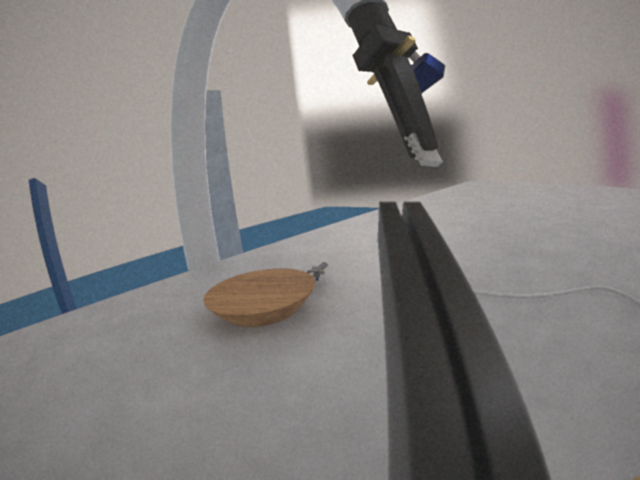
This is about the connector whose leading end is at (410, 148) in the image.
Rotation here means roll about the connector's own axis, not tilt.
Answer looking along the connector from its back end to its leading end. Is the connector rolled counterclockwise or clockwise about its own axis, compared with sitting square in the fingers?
Clockwise
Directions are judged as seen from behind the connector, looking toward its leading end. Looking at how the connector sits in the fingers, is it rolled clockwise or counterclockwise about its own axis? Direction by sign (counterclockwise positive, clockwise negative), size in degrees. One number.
-13.8
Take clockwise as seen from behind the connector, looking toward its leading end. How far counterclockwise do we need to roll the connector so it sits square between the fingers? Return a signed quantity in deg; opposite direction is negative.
13.8
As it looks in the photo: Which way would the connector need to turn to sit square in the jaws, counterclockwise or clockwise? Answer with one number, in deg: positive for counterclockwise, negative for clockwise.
-13.8
